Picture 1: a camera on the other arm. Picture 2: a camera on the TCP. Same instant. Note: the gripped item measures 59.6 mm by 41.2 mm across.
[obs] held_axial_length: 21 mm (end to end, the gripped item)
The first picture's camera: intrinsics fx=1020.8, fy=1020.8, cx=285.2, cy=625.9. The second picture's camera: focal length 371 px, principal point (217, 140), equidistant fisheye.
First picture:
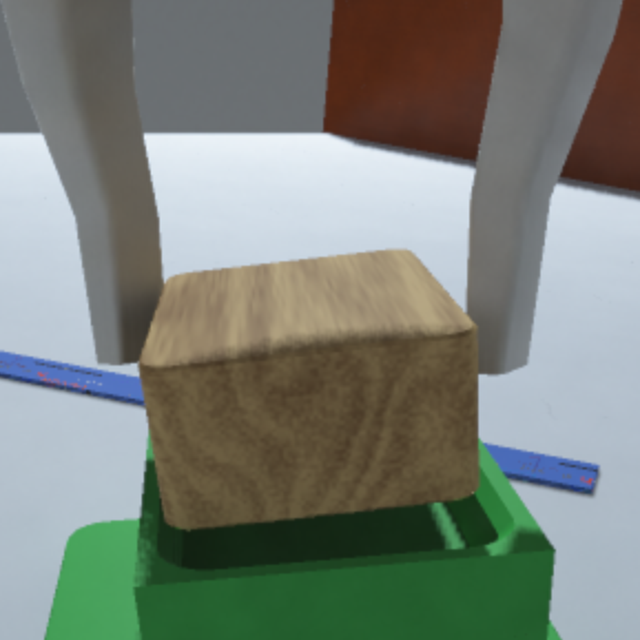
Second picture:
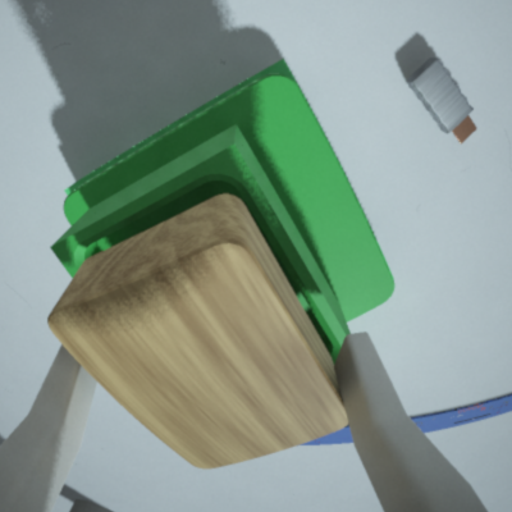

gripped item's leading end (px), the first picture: (309, 439)
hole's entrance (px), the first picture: (315, 460)
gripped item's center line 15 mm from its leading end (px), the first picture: (300, 340)
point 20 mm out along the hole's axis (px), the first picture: (310, 330)
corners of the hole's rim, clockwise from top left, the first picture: (176, 405), (417, 386), (509, 536), (171, 566)
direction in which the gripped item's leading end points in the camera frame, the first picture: [0.10, 0.86, 0.49]
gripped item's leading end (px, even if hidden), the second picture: (215, 326)
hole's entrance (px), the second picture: (213, 318)
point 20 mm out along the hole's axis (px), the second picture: (206, 376)
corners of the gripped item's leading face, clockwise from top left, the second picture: (77, 264), (233, 188), (333, 364), (203, 412)
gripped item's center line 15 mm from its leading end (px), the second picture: (214, 371)
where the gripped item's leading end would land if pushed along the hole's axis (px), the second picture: (216, 318)
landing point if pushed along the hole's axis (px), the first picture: (310, 460)
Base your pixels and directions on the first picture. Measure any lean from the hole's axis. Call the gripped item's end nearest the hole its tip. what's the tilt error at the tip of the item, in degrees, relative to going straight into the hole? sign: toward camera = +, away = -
+2°
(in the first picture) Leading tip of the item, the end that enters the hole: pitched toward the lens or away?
Toward the lens
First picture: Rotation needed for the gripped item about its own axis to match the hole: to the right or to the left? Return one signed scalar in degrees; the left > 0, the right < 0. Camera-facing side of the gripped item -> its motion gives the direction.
-2
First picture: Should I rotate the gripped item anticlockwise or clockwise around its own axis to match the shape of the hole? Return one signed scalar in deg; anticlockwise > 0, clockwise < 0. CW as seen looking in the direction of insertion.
+2
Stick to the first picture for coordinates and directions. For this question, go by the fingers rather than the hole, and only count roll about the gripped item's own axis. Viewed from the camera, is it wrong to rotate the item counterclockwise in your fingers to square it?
Yes
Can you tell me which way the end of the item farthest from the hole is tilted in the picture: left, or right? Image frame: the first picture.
Left
